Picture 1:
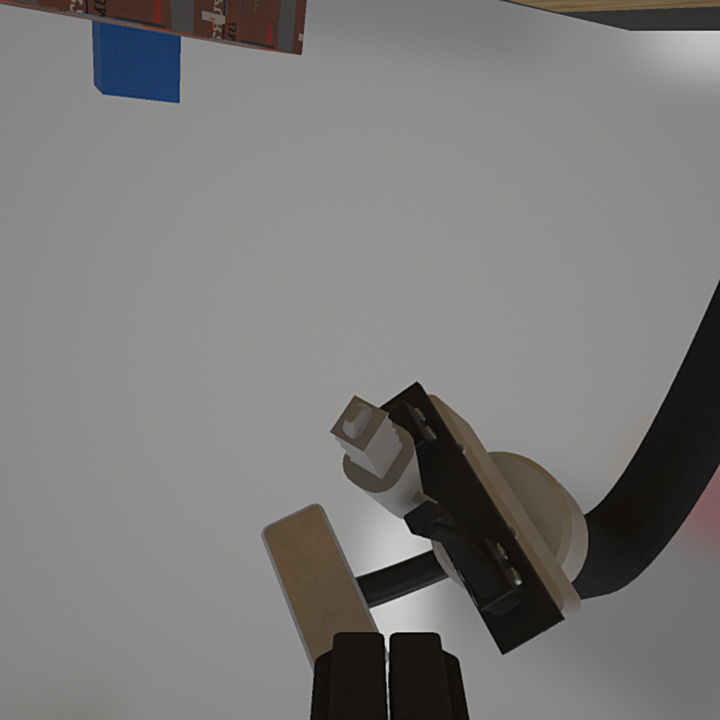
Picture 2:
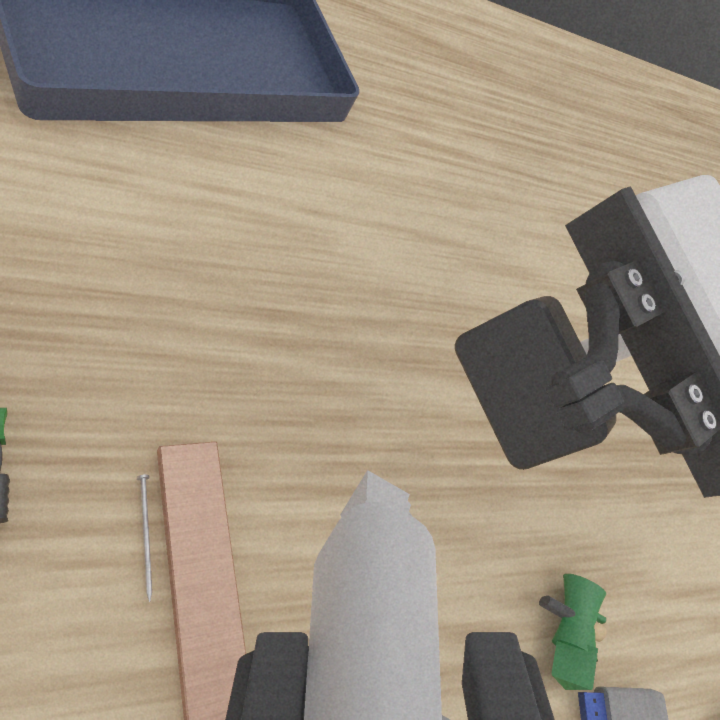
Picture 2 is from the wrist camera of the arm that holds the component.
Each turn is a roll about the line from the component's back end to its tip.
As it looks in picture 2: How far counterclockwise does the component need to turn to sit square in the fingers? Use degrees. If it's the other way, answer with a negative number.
30
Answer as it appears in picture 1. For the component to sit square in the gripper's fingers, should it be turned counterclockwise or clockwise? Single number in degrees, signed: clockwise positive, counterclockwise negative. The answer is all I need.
30
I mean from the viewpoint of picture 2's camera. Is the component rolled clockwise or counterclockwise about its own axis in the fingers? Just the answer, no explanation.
clockwise
